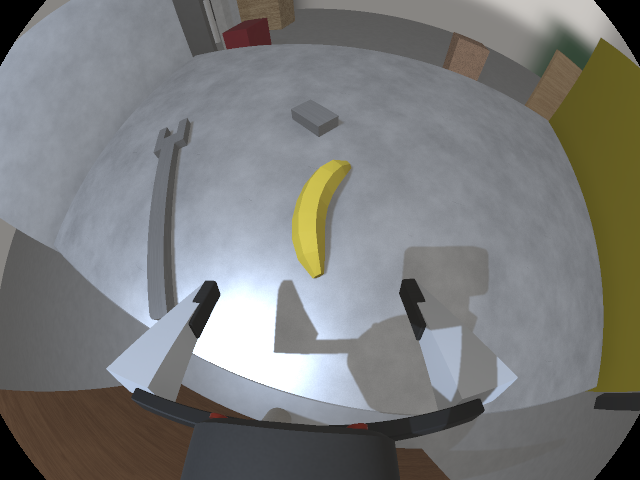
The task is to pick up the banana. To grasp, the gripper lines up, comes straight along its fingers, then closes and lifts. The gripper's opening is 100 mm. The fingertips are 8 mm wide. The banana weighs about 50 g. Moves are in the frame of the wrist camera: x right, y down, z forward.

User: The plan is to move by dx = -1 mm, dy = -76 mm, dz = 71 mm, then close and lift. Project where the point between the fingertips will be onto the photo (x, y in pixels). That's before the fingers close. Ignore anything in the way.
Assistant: (310, 180)

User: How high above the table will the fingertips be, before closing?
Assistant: 33 mm

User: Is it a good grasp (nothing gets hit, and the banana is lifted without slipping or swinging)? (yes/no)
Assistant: no
